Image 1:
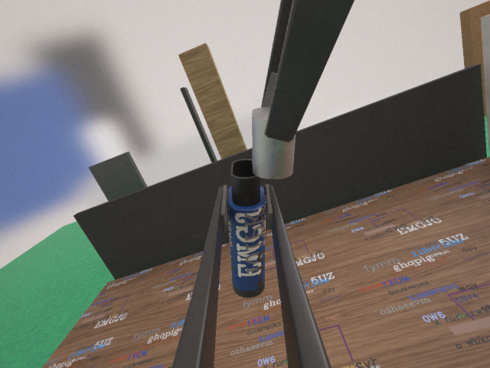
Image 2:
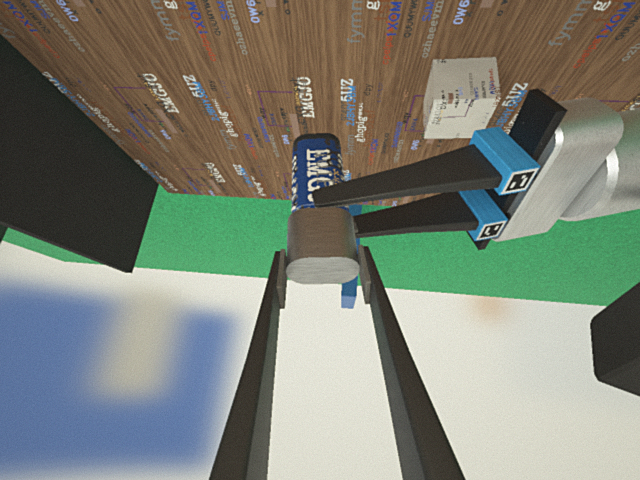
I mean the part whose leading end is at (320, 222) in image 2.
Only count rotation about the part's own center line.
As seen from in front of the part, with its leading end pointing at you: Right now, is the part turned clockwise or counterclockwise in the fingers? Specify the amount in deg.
3 degrees counterclockwise
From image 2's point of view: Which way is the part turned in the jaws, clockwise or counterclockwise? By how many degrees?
3 degrees clockwise
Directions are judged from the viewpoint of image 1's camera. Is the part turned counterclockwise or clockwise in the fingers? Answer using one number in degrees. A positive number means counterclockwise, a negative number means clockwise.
-3
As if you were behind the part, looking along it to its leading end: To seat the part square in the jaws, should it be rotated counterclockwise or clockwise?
Counterclockwise
